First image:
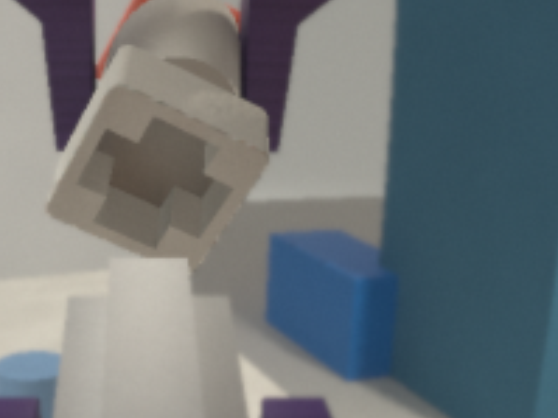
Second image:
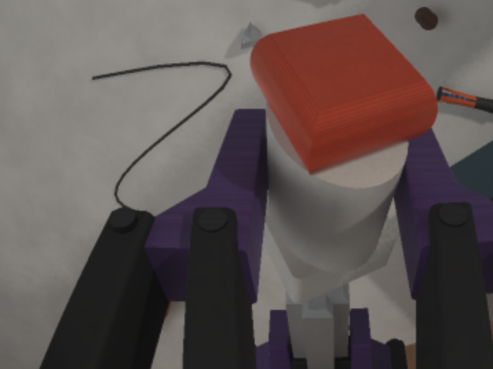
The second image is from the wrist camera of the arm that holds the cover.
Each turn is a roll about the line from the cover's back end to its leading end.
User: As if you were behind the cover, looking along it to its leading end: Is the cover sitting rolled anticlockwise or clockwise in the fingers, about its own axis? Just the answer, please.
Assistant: Anticlockwise
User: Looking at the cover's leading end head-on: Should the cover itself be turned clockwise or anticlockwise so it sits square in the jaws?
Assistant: Anticlockwise
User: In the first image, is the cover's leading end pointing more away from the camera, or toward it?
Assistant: Toward
